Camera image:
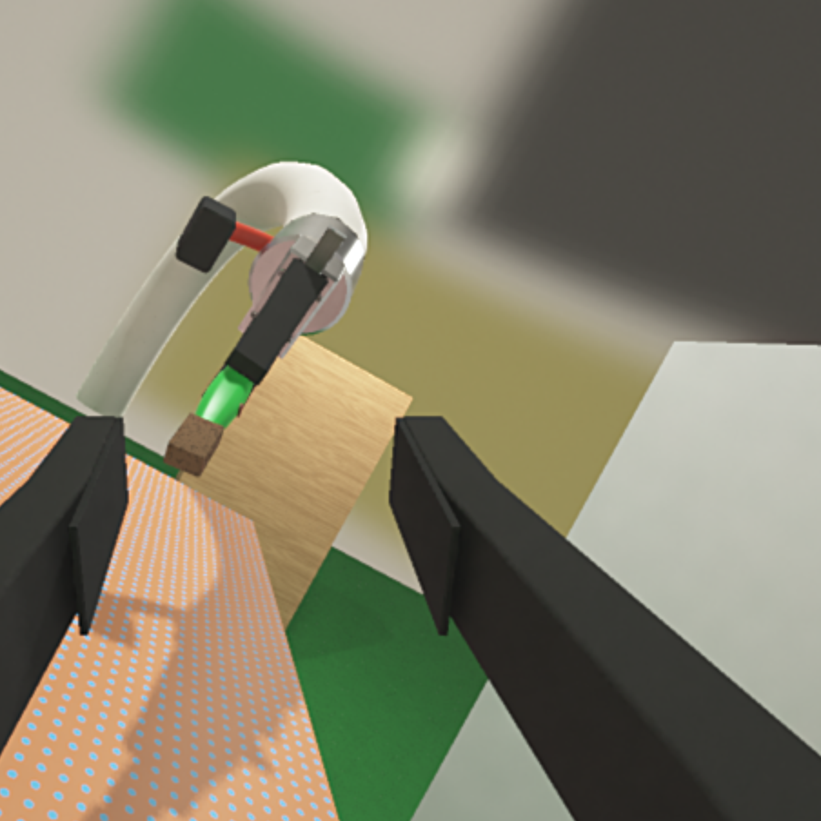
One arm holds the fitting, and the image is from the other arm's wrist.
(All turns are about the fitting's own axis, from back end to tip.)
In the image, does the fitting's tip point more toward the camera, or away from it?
toward
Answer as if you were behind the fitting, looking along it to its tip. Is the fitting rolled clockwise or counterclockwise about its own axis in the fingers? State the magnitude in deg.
clockwise, 14 degrees
